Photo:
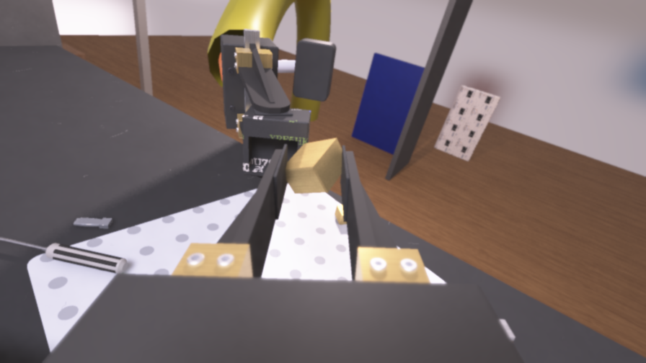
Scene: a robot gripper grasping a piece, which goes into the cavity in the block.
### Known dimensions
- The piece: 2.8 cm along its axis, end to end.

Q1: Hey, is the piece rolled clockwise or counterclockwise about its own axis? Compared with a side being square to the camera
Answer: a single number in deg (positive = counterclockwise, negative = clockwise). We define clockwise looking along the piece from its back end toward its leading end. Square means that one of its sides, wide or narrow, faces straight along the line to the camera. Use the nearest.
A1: -32
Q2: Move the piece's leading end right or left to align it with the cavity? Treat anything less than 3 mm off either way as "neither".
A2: Left
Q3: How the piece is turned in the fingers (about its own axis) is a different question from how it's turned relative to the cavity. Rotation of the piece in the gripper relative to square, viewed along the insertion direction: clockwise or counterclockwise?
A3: Counterclockwise
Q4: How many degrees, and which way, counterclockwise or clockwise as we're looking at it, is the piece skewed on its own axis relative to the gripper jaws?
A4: 30 degrees counterclockwise
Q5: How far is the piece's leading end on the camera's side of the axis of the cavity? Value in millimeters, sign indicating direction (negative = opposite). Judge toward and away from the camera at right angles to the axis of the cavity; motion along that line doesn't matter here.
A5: 12.4
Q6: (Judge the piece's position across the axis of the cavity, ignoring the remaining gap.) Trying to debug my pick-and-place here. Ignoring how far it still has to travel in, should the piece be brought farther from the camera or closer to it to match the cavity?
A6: Farther
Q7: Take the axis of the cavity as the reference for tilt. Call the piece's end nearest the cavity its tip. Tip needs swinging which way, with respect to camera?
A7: Away from the camera.
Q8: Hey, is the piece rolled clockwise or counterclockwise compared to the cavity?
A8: Counterclockwise
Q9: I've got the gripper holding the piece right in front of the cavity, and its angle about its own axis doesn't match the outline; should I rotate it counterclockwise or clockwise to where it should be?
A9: Rotate it 30° clockwise.
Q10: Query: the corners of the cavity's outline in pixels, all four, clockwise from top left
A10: (248, 136), (297, 140), (295, 174), (248, 170)
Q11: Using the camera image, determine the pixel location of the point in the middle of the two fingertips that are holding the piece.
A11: (314, 163)
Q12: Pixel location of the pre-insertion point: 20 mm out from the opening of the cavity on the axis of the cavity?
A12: (267, 169)
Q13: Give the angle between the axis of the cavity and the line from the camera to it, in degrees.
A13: 25
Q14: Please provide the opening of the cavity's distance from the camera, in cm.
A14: 19.9 cm
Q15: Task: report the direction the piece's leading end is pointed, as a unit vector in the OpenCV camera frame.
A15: [0.48, -0.63, 0.61]
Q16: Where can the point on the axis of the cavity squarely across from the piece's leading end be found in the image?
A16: (271, 160)
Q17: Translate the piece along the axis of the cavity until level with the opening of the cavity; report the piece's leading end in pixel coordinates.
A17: (326, 148)
